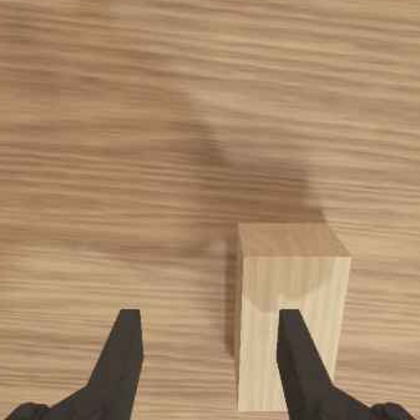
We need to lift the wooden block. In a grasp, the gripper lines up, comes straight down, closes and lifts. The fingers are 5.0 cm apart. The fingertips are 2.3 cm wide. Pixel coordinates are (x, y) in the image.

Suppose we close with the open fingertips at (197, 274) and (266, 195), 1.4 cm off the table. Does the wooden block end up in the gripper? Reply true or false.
false
